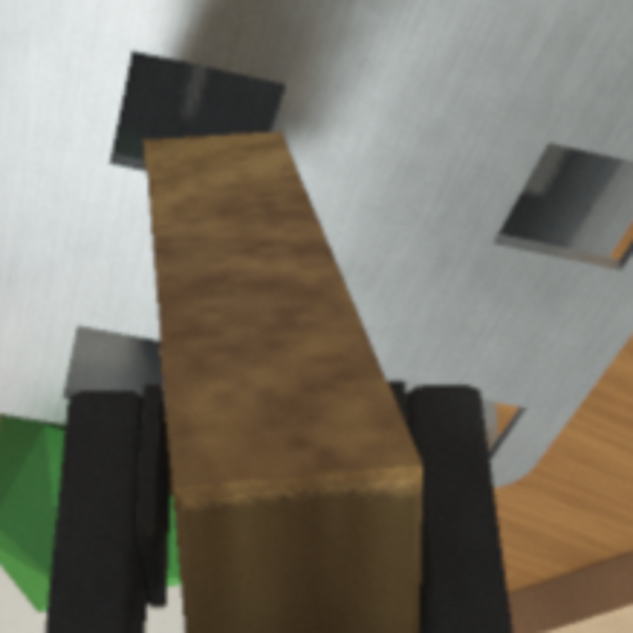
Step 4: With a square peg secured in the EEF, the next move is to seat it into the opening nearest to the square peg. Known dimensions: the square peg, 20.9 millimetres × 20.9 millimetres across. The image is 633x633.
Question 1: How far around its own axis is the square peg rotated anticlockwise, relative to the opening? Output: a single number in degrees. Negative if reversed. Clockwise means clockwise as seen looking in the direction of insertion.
15

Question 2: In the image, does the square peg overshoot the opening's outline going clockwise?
No.

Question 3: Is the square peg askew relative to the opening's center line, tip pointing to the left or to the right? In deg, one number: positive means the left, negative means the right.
6

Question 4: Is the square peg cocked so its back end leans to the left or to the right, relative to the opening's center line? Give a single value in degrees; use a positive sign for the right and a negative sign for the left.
6

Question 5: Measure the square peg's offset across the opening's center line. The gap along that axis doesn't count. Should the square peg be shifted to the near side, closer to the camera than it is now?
Yes

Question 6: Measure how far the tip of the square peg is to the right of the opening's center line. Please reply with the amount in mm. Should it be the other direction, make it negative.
4.6

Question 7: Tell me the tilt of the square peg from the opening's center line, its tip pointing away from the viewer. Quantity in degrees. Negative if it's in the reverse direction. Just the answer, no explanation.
26

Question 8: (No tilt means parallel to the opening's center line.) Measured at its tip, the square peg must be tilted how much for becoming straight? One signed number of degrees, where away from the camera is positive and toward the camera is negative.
-26°
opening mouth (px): [194, 125]
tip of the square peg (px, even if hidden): [216, 200]
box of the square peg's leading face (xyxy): [148, 135, 280, 262]
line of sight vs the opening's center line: 42°
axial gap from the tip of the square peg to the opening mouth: 10.3 mm
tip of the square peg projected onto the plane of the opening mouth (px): [220, 154]
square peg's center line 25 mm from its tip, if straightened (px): [204, 324]
